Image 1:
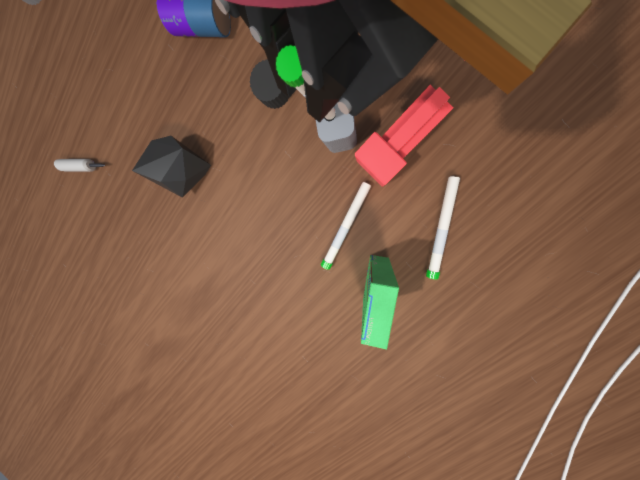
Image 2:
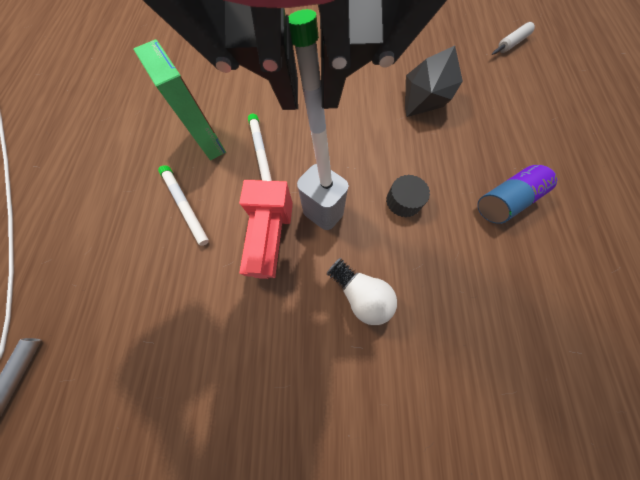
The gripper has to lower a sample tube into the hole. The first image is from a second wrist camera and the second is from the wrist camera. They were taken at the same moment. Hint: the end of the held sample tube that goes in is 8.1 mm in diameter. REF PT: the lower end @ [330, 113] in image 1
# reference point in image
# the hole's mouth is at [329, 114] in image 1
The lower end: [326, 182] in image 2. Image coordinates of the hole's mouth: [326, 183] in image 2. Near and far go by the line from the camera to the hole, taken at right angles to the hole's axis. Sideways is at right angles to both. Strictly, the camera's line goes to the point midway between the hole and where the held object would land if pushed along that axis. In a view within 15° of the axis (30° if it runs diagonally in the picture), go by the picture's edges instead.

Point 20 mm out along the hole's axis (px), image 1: [324, 102]
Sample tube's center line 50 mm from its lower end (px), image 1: [313, 92]
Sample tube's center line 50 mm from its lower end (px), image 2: [315, 113]
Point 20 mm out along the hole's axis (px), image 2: [326, 164]
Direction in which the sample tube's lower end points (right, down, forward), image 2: [0.12, 0.42, 0.90]
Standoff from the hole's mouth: 2 mm
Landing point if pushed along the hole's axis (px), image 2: [326, 183]
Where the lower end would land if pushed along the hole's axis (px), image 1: [330, 114]

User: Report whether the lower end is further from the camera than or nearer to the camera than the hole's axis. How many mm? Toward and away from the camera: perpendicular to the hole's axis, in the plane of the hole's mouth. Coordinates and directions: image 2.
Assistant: 0 mm

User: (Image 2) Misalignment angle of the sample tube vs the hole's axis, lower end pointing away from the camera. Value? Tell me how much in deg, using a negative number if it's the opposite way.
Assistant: -6

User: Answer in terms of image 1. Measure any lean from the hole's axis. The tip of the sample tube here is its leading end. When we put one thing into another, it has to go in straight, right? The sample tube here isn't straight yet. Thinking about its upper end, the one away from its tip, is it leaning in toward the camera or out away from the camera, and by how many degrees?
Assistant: In toward the camera, 8 degrees.
